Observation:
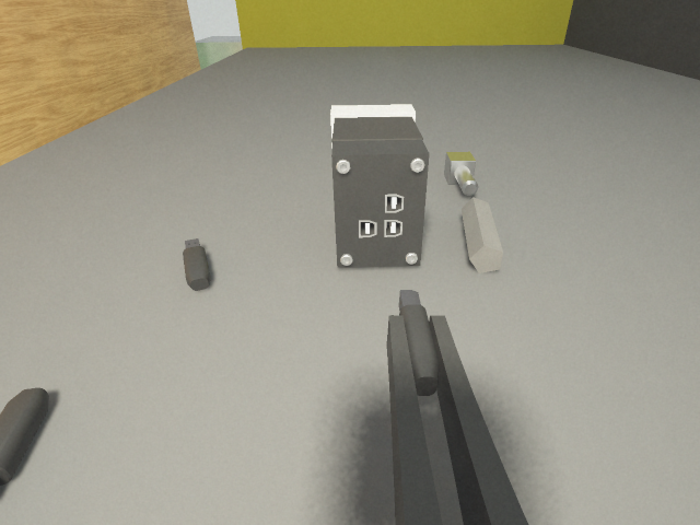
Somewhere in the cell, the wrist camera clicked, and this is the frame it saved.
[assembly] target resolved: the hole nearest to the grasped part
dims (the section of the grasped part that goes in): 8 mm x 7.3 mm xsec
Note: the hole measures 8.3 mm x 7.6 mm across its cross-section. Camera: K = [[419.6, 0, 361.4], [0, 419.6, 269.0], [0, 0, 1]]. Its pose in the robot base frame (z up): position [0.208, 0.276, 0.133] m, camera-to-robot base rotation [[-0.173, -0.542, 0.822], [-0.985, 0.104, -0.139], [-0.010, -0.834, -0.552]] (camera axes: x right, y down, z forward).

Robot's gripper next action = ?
Turn the grasped part 2° anticlockwise, as seen from its tail end. Shift the grasped part 0.7 mm to the left and 2.9 mm further from the camera. Then slide it straight in.

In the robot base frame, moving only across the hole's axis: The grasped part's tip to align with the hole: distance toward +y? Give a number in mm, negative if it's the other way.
0.1

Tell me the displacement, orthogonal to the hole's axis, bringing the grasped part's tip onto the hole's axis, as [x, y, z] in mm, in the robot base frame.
[0.0, 0.1, -2.9]

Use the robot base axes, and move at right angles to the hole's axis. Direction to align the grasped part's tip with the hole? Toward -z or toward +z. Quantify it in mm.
2.9 mm -z

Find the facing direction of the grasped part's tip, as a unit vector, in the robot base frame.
[0.99, -0.15, 0.00]
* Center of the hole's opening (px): [393, 228]
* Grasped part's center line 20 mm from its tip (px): [414, 330]
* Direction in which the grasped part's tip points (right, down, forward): [-0.03, -0.55, 0.83]
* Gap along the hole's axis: 64.7 mm
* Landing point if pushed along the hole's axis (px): [393, 223]
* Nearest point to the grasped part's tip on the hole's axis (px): [407, 303]
